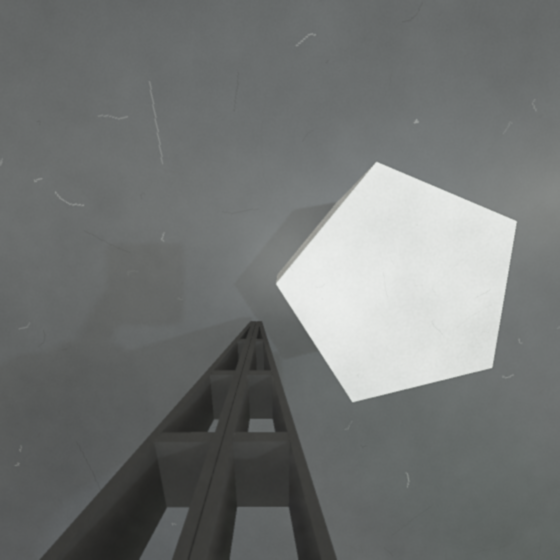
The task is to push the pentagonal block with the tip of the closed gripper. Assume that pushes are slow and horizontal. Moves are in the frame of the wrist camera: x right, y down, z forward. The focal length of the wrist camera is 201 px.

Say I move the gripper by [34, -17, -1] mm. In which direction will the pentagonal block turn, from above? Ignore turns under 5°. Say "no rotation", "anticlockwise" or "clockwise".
no rotation

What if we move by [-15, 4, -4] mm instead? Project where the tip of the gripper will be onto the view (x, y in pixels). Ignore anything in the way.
[225, 341]
